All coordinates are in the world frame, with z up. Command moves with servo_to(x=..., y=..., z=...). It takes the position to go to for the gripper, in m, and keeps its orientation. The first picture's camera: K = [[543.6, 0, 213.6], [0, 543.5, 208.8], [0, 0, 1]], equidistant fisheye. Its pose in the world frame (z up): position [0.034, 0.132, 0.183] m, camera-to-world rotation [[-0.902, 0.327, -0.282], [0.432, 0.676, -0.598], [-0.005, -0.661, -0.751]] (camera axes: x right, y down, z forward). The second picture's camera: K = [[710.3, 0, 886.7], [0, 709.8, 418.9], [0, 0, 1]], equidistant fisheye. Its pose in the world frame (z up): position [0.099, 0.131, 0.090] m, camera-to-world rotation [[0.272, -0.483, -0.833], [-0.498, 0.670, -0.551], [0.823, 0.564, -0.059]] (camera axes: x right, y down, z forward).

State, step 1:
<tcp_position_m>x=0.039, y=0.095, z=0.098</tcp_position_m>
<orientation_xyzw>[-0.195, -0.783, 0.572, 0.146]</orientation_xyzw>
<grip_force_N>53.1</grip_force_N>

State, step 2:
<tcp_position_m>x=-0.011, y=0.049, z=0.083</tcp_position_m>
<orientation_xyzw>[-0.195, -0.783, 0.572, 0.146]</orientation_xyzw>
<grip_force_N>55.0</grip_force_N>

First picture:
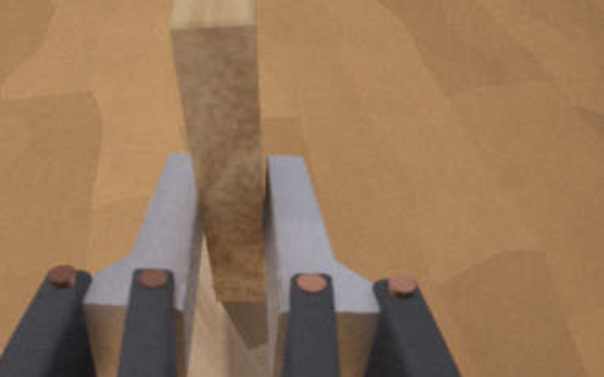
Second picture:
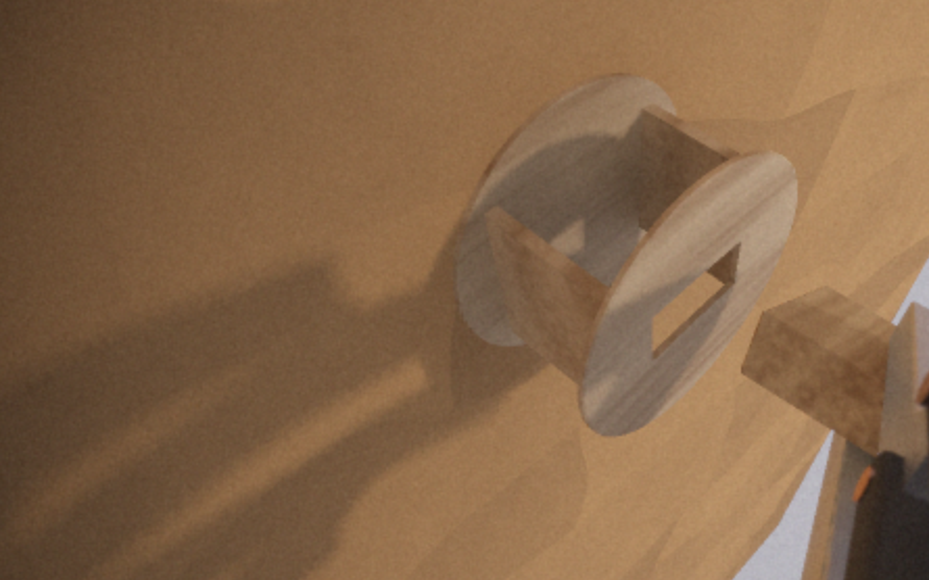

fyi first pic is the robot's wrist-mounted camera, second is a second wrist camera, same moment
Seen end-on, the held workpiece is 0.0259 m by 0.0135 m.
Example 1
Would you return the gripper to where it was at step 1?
servo_to(x=0.039, y=0.095, z=0.098)
